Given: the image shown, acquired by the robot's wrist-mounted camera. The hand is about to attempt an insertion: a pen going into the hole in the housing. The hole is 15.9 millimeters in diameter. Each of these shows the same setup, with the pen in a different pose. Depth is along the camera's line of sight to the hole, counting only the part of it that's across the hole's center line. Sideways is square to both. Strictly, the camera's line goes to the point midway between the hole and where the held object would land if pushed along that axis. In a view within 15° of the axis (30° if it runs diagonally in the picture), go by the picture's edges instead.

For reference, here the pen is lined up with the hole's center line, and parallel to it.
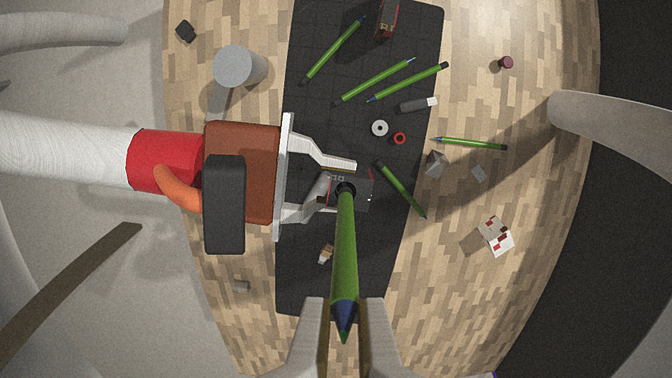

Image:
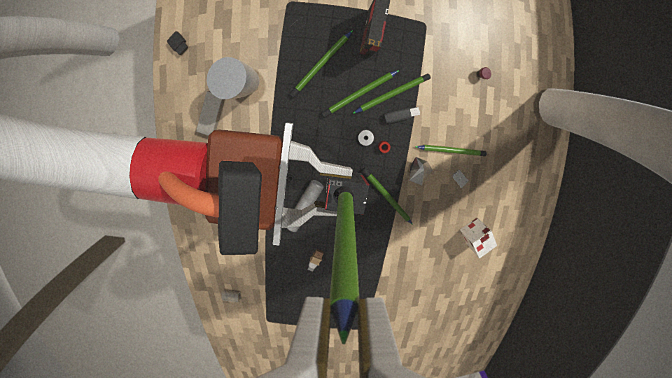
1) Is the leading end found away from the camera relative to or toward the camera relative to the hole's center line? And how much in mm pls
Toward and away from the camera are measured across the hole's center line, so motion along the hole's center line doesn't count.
7.2 mm toward

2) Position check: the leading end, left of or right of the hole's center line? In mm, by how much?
2.4 mm right

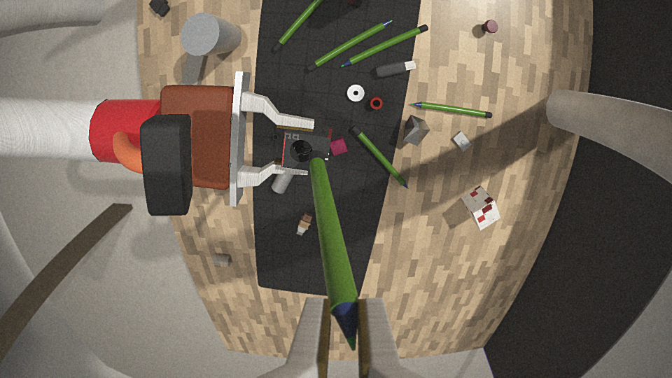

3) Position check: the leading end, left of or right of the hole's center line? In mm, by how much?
10.6 mm right

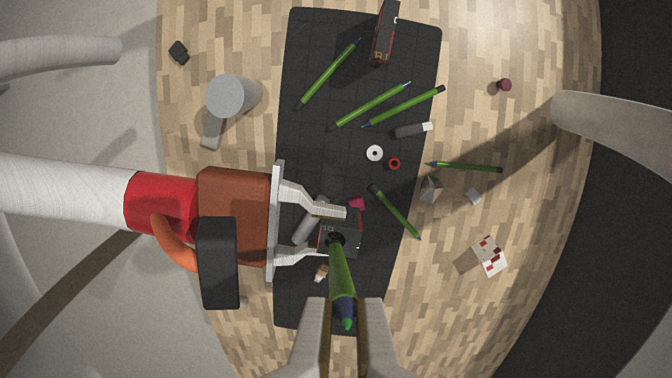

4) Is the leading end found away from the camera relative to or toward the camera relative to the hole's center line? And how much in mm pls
3.6 mm away

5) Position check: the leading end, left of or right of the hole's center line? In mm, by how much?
0.4 mm right

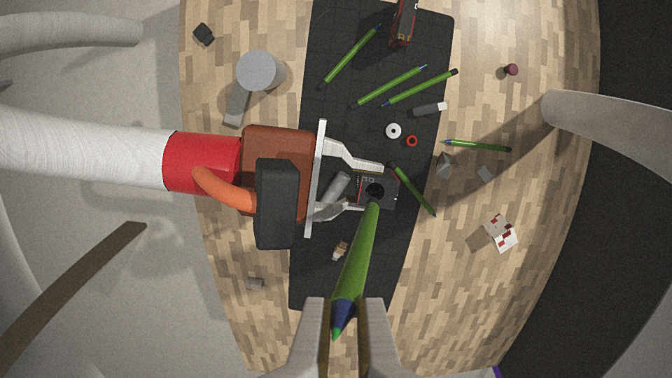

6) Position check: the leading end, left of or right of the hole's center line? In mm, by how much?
3.4 mm left

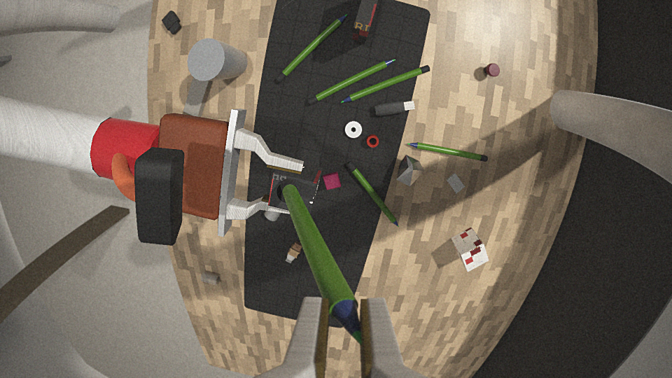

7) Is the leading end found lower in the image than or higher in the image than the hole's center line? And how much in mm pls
6.3 mm higher

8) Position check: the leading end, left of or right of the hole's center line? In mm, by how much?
0.4 mm right

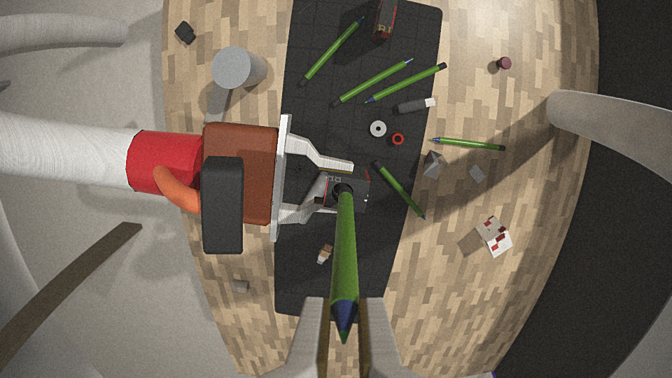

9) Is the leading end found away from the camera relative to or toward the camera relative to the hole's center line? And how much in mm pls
1.3 mm toward

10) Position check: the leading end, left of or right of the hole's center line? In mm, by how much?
2.3 mm right

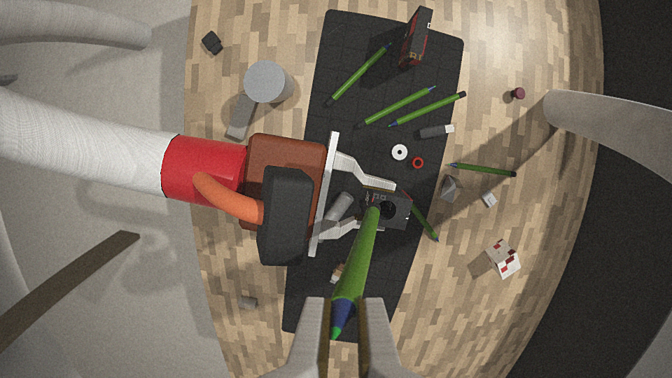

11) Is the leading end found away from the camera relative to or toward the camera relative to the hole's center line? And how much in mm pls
8.4 mm toward

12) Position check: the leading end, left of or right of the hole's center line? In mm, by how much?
7.6 mm left
